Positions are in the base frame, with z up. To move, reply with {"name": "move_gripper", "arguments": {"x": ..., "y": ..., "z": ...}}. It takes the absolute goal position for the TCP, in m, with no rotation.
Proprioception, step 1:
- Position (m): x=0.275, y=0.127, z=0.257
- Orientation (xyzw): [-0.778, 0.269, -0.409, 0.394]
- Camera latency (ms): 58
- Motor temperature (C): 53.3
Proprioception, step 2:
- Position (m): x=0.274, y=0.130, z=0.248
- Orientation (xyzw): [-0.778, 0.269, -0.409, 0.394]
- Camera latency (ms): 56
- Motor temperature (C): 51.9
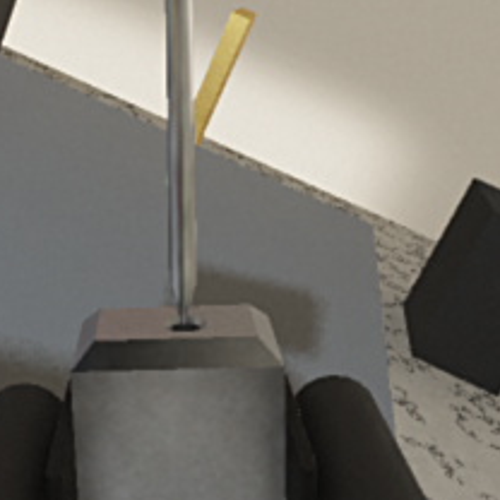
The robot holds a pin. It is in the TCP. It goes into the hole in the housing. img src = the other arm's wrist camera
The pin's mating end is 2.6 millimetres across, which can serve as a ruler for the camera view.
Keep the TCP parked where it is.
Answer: {"name": "move_gripper", "arguments": {"x": 0.274, "y": 0.130, "z": 0.248}}
